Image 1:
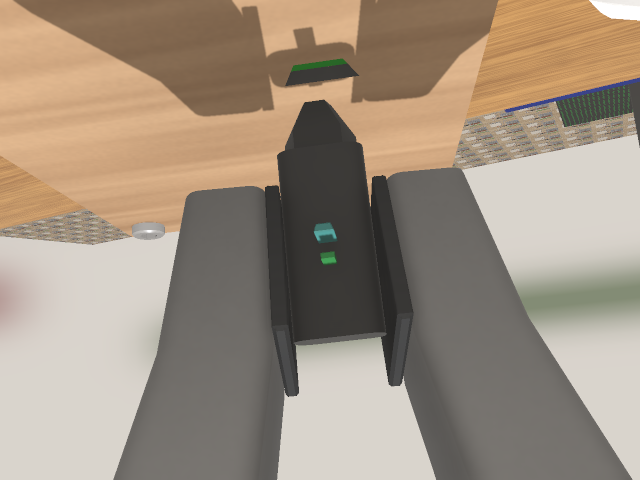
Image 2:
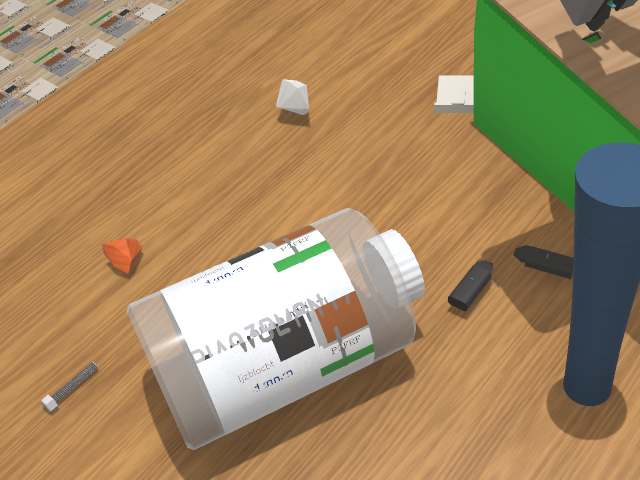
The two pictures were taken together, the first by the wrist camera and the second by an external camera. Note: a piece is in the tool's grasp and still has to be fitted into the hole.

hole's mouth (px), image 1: (320, 71)
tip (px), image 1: (315, 104)
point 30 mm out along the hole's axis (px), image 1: (348, 335)
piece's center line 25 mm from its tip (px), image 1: (338, 322)
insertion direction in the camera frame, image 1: [-0.10, -0.96, 0.25]
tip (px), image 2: (594, 29)
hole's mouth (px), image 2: (592, 38)
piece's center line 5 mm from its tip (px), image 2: (596, 20)
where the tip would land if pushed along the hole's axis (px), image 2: (593, 36)
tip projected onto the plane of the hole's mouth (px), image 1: (312, 76)
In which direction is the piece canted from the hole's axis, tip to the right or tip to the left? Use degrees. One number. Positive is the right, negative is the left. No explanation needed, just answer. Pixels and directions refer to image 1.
0
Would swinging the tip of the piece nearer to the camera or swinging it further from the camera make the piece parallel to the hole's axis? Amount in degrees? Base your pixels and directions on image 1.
0°
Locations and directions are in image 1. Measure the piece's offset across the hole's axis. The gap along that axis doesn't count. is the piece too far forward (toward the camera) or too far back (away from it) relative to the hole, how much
too far back, 0.9 mm
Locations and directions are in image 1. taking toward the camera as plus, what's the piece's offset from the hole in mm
-0.9 mm
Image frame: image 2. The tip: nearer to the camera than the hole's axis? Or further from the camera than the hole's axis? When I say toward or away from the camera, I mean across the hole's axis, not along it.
further
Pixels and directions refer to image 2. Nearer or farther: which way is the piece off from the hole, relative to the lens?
Farther
